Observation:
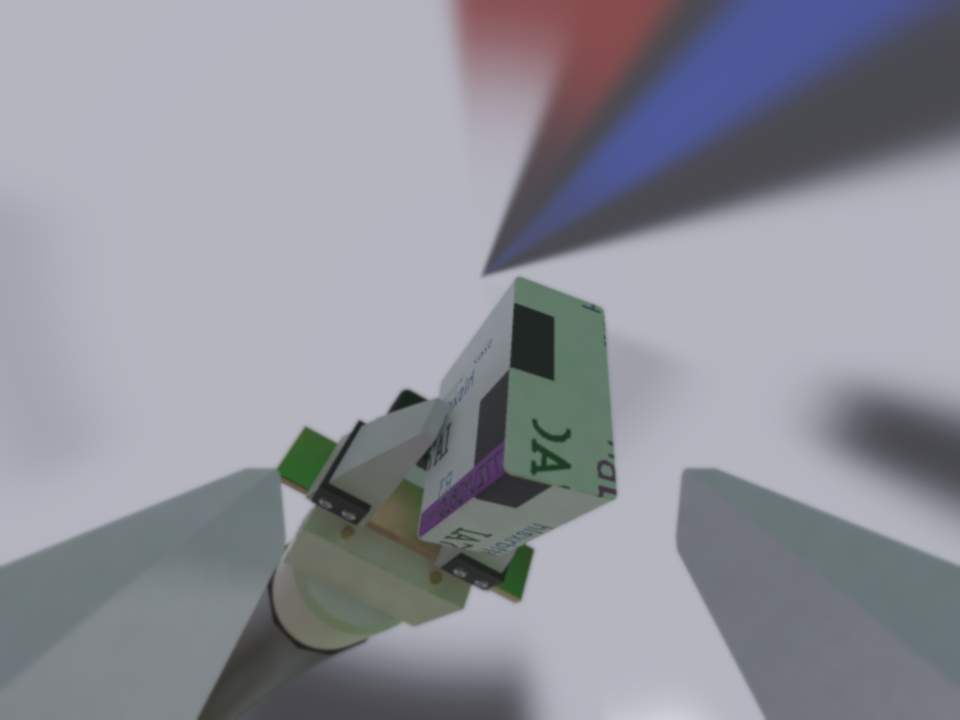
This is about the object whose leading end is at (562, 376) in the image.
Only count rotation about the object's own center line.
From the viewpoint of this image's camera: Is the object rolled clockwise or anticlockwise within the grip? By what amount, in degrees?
15° anticlockwise

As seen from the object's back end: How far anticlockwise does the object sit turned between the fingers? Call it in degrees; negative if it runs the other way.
-15

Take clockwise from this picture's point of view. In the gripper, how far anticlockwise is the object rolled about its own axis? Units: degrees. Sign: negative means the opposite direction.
+15

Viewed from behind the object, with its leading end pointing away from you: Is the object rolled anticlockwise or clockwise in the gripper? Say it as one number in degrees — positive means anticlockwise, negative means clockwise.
-15
